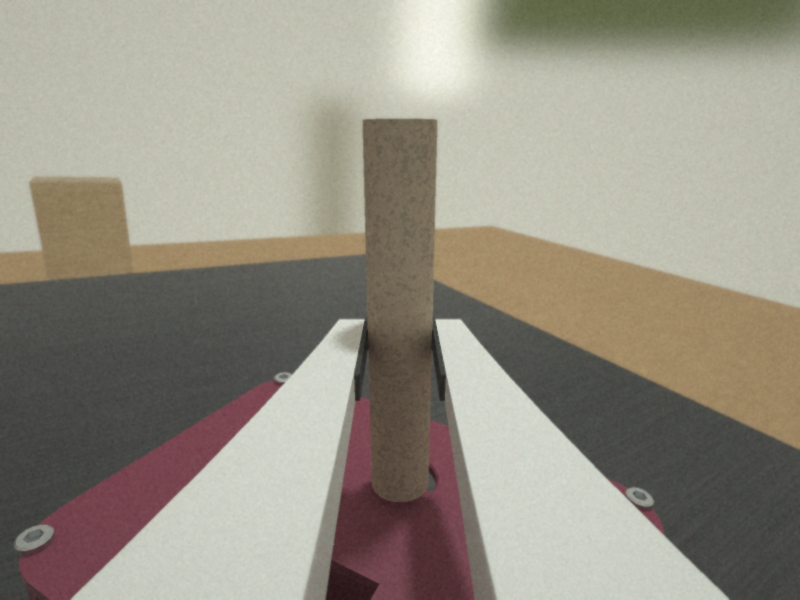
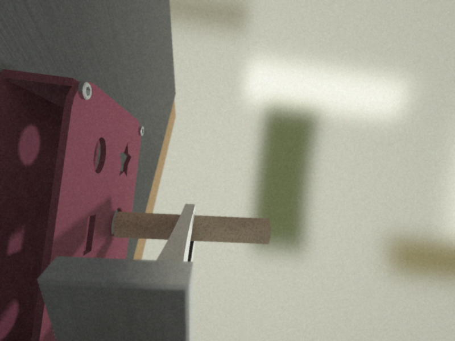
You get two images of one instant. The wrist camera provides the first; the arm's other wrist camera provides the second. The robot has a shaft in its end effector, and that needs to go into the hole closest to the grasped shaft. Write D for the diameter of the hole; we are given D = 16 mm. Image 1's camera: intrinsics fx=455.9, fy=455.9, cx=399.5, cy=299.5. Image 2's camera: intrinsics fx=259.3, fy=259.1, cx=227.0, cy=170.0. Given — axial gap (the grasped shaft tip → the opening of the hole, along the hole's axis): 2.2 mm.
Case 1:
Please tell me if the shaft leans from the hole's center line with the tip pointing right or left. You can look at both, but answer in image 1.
Right
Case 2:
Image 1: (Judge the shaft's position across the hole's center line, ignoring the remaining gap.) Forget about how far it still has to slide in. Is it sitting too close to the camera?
Yes
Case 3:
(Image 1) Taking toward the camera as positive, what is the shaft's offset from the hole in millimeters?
4.7 mm
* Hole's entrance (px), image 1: (406, 475)
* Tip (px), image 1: (399, 480)
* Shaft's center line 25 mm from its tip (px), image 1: (399, 393)
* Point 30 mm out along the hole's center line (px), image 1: (415, 373)
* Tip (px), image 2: (118, 224)
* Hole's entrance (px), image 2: (117, 222)
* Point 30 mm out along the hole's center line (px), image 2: (170, 227)
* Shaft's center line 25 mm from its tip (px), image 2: (163, 226)
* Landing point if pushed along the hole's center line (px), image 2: (114, 224)
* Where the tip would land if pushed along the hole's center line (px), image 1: (399, 488)
